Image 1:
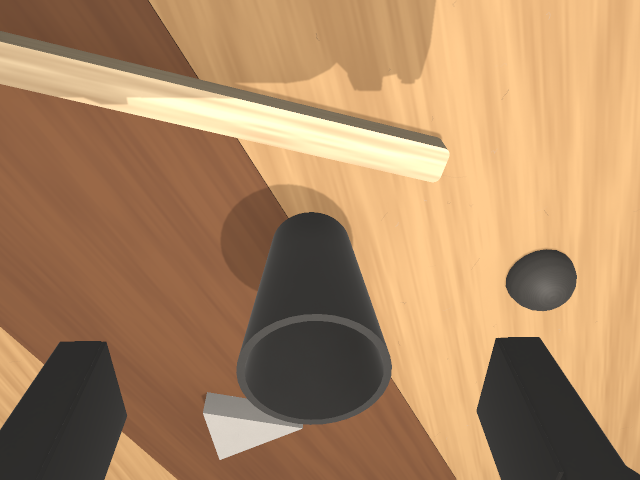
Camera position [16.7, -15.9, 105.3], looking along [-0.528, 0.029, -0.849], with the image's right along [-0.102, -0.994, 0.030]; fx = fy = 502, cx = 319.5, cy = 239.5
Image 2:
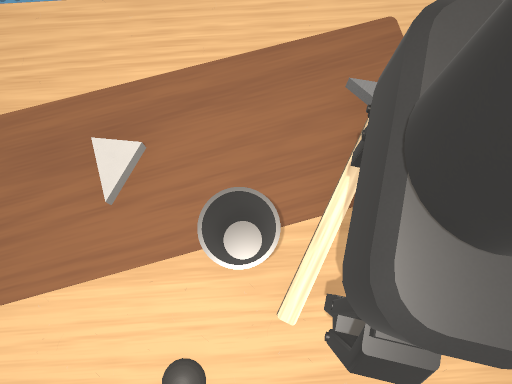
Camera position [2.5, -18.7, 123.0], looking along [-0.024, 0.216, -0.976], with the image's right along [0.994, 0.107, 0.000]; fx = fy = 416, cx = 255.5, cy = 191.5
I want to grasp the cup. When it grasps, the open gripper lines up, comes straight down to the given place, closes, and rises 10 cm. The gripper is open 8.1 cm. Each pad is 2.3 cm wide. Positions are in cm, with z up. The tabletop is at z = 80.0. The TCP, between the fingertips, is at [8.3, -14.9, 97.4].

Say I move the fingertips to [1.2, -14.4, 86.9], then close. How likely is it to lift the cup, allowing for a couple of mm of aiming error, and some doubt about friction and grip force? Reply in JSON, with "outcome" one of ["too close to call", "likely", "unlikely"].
{"outcome": "likely"}
